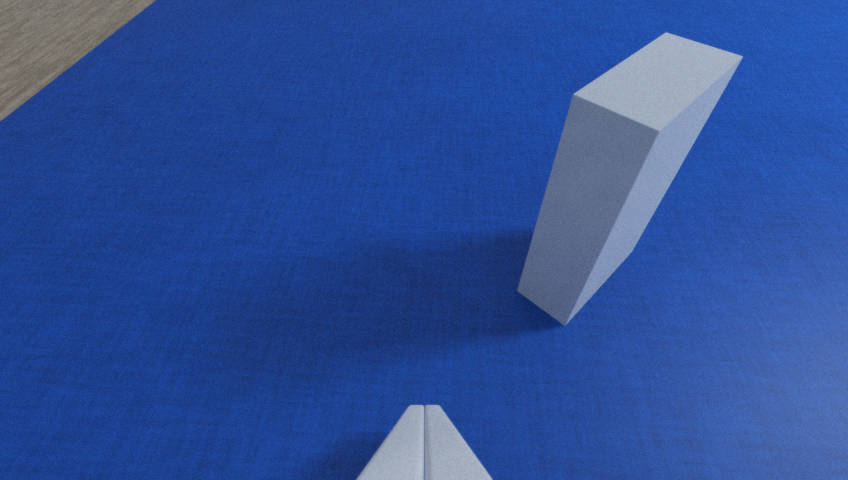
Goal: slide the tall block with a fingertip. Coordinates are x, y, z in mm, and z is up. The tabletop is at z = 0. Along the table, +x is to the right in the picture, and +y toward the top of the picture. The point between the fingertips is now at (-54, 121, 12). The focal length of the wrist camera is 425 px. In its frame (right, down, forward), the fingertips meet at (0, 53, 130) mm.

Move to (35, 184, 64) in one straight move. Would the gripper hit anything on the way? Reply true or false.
true
